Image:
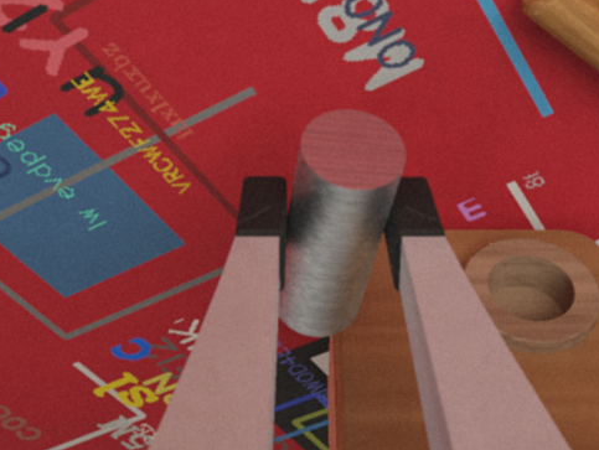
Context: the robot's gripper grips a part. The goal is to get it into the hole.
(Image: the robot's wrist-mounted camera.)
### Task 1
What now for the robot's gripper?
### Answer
Tilt the part's rear end 8° to the left and 6° away from the viewer, pivoting on its tip. Shift the part 41 mm to the right and 20 mm away from the viewer. Then push it straight in.
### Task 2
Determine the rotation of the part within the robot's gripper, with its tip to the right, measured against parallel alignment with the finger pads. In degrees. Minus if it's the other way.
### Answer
-7
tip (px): (316, 298)
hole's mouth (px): (531, 286)
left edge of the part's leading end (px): (274, 288)
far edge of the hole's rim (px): (532, 255)
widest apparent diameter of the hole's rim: 89 px
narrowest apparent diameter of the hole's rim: 64 px
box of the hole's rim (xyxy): [487, 255, 574, 320]
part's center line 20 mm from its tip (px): (331, 236)
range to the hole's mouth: 19.9 cm
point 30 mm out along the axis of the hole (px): (558, 178)
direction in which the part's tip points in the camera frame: [-0.14, 0.65, 0.75]
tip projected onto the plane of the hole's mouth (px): (315, 331)
